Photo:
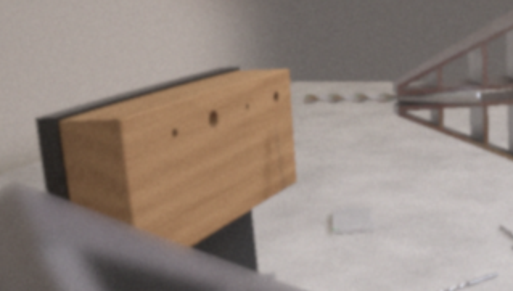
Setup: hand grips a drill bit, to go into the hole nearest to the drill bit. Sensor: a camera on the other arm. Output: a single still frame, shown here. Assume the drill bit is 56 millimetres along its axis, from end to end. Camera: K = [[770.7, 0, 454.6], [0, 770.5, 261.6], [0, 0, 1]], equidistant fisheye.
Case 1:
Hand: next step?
Tilt the drill bit's tail end 2° to the near side, pivoting on its leading end. Shift the drill bit 1 mm toward the top of the picture and 3 mm to the far side. Then push it straight in.
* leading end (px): [305, 98]
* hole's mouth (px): [276, 97]
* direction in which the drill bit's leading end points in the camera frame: [-0.98, -0.05, 0.20]
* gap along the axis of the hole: 12 mm
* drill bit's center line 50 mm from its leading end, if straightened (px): [459, 99]
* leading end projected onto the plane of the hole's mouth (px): [272, 99]
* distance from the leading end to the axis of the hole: 3 mm
